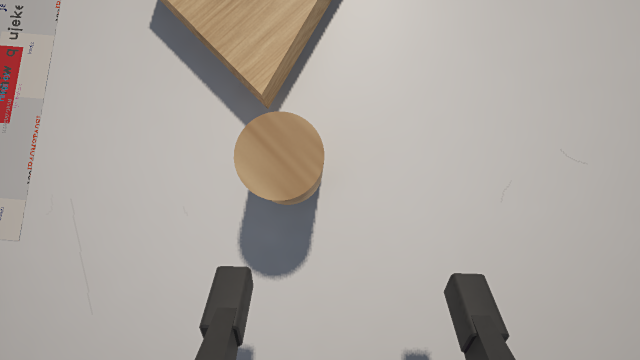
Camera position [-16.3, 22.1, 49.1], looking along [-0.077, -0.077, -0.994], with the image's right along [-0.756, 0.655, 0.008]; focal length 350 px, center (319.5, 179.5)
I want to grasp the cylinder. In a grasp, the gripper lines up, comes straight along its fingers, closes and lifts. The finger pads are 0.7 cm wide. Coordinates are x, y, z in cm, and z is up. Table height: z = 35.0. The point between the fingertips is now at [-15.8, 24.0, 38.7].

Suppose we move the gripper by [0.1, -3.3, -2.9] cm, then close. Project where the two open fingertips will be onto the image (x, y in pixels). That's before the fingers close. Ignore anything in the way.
[208, 199] and [357, 203]

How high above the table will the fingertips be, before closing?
0.9 cm

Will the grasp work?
No.
